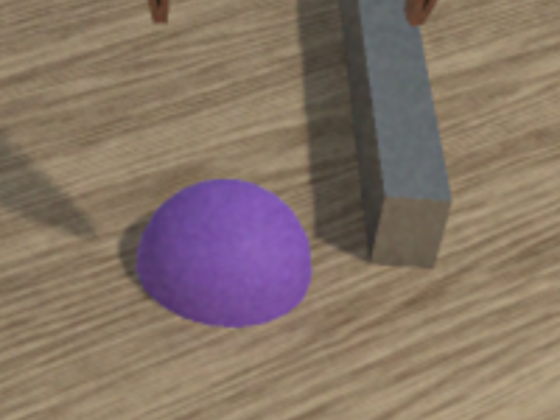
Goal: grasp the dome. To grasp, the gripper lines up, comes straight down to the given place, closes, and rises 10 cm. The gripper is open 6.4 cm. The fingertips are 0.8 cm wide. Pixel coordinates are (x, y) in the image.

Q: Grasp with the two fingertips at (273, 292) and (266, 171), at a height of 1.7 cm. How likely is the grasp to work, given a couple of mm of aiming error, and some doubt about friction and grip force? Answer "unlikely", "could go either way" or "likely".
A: could go either way
